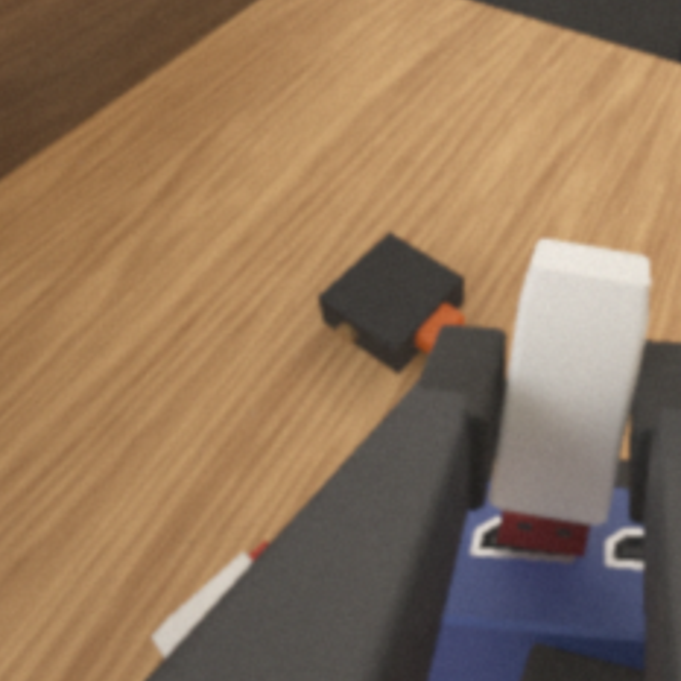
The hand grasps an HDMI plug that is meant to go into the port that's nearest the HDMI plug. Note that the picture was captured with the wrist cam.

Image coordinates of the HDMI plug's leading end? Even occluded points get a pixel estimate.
(542, 539)
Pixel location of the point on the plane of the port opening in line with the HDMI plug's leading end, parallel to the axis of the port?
(541, 543)
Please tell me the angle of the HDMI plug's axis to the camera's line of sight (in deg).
43.7
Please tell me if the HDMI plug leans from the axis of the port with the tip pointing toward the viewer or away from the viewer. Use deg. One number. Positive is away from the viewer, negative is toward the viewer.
-3.0
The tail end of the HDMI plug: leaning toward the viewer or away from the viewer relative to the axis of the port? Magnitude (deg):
3.0° away
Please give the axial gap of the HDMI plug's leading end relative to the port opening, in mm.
0.9
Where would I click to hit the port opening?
(525, 539)
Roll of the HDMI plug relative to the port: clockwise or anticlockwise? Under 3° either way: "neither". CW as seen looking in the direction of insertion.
neither
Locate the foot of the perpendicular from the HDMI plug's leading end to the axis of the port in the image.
(525, 534)
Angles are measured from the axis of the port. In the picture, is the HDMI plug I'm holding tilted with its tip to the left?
Yes
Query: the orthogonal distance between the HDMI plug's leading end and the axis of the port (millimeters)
2.8
